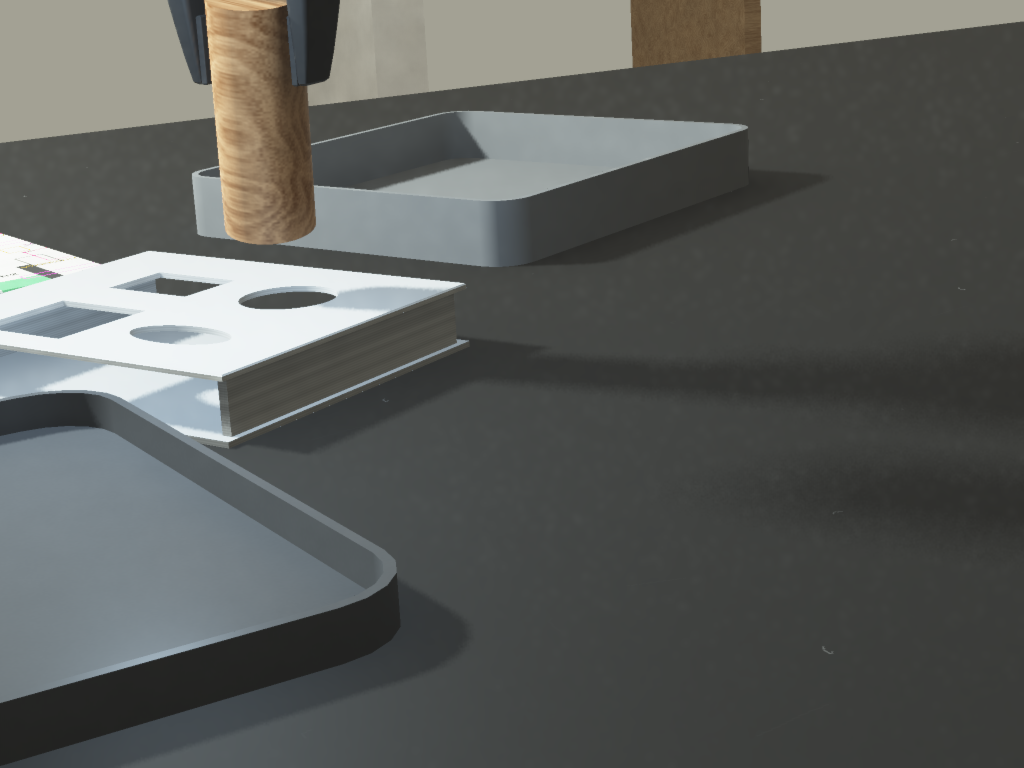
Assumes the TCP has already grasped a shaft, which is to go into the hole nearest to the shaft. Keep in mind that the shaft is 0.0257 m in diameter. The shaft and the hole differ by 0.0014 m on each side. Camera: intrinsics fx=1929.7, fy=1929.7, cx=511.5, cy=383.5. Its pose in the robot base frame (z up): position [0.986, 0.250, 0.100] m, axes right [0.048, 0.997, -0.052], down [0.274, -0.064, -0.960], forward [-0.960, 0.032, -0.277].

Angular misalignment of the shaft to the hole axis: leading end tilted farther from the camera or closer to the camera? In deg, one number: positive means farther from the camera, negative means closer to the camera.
13
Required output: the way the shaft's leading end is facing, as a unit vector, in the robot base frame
[-0.23, -0.03, -0.97]
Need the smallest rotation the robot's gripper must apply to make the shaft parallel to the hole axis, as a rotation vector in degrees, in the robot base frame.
[2, -13, 0]
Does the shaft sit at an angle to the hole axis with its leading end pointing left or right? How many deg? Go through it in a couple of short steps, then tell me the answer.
Leading end at x=270, y=225
50 mm back along its center line: x=257, y=56
If it were straight, that would be at x=254, y=47
The difference has a component of 2.0 px right
At about 3.68 px/mm, that's 2.0 / 3.68 = 0.5 mm
Its rear end leans asin(0.5 / 50) = 1° that way, so its leading end points left
Answer: 1° left
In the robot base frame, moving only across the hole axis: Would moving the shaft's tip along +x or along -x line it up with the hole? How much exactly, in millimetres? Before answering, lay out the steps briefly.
Move right ≈ 3.2 mm, along [-0.09, 1.00, 0.00]
Move farther from the camera ≈ -2.4 mm, along [-1.00, -0.09, 0.00]
x: 3.2 × -0.09 + -2.4 × -1.0 = 2.1 mm
Answer: 2.1 mm +x
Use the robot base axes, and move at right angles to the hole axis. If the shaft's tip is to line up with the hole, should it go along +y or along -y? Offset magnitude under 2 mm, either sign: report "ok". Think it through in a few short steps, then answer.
Move right ≈ 3.2 mm, along [-0.09, 1.00, 0.00]
Move farther from the camera ≈ -2.4 mm, along [-1.00, -0.09, 0.00]
y: 3.2 × 1.0 + -2.4 × -0.09 = 3.4 mm
Answer: +y
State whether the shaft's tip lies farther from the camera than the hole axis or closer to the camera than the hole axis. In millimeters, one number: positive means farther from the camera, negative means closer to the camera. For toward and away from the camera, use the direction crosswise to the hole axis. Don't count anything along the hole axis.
2.4
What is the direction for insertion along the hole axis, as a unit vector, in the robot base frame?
[0.00, 0.00, -1.00]
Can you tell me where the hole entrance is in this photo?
x=288, y=297
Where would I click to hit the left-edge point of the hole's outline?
x=238, y=301
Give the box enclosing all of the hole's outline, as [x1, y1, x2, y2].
[238, 285, 338, 309]
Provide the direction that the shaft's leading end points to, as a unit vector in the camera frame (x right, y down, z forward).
[0.01, 0.87, 0.49]
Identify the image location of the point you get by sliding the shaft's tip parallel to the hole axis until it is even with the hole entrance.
x=276, y=296
